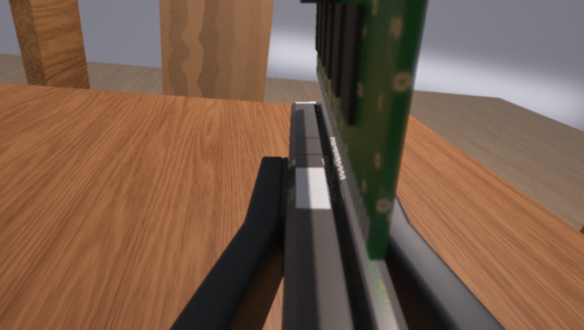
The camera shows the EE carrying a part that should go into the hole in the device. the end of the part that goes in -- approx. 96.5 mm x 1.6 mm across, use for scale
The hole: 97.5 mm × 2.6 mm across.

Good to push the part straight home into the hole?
Yes. It's lined up and straight, so slide it straight in.

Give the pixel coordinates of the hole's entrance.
[328, 158]

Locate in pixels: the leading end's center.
[331, 115]

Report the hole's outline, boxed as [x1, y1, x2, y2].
[313, 104, 374, 325]

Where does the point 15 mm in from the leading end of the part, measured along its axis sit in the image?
[334, 51]

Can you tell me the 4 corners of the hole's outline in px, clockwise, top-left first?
[313, 104], [320, 104], [374, 325], [353, 325]

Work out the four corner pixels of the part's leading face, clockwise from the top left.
[316, 75], [320, 75], [378, 245], [364, 245]

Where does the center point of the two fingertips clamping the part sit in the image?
[336, 2]

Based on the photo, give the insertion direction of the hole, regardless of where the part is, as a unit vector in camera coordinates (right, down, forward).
[0.02, 0.90, 0.43]

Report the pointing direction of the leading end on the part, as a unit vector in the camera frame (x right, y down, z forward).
[0.02, 0.90, 0.43]

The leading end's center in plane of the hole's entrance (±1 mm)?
No

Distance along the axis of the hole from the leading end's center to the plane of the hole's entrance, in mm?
11.6 mm

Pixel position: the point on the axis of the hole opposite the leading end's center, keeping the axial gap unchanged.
[331, 115]

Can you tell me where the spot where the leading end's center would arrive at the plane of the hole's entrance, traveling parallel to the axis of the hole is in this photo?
[328, 158]
